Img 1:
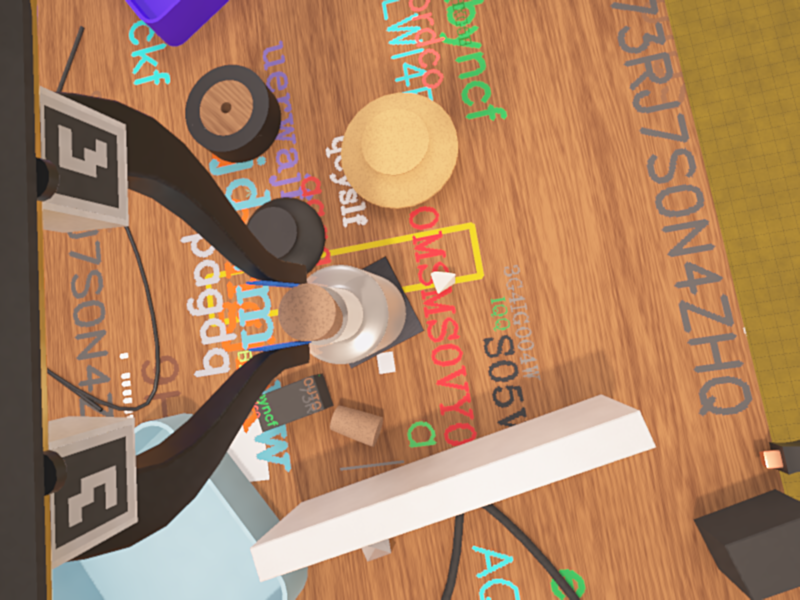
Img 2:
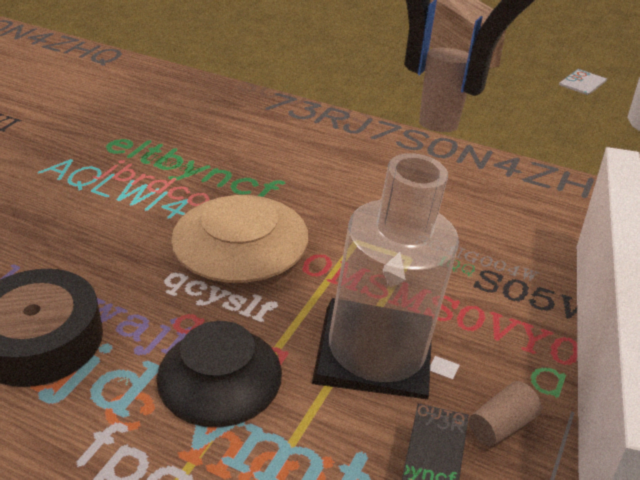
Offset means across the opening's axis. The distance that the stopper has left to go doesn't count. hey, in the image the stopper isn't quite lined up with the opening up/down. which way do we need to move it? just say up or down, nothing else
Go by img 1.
up
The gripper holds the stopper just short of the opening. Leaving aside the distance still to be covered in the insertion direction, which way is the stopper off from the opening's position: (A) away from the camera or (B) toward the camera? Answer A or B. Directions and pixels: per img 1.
B
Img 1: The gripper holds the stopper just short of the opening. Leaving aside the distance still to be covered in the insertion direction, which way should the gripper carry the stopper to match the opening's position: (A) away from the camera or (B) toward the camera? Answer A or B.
A
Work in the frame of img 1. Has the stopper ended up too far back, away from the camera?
No
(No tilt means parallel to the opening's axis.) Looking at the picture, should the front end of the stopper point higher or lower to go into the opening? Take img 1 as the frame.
higher
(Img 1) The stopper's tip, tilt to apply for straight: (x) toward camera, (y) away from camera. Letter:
x
